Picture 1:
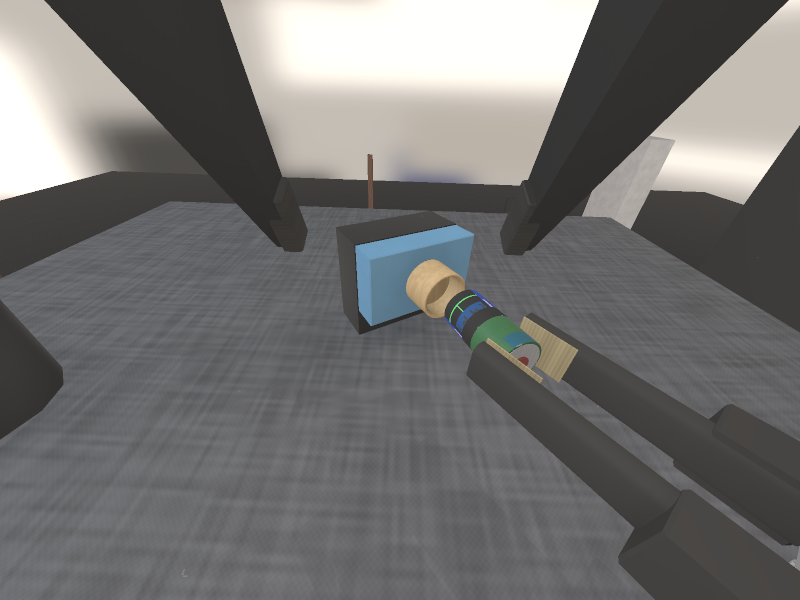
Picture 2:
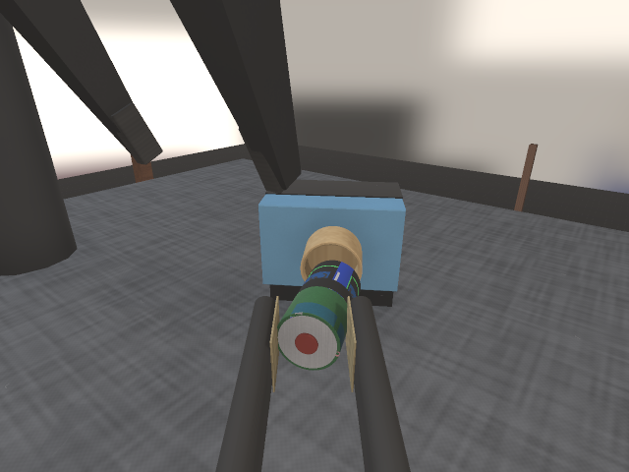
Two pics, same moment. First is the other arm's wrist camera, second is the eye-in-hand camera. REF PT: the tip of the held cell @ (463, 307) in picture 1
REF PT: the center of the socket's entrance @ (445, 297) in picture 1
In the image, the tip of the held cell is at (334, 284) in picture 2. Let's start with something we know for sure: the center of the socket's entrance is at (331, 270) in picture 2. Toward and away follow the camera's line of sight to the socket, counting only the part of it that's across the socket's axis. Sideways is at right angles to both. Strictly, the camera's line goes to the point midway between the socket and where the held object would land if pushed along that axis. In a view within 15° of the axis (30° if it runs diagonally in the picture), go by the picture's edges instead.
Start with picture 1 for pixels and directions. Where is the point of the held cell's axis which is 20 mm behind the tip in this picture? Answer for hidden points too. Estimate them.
(482, 326)
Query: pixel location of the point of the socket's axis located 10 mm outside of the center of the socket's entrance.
(455, 305)
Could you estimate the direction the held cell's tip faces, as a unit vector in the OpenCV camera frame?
[-0.36, -0.50, 0.79]
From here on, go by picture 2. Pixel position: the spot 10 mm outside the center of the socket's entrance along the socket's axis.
(329, 279)
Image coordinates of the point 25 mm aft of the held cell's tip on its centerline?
(322, 309)
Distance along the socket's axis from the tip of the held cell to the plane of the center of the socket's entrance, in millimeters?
14 mm
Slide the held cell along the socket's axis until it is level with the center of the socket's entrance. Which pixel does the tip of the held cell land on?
(336, 270)
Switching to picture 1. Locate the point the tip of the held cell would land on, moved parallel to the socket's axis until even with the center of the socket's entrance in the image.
(448, 296)
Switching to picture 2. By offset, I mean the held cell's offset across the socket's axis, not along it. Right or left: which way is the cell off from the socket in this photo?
It's off to the right.
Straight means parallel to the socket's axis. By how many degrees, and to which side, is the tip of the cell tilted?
9° to the right
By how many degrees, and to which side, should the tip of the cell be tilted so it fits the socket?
9° to the left
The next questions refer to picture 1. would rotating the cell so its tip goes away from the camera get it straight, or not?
no
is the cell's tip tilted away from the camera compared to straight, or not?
yes
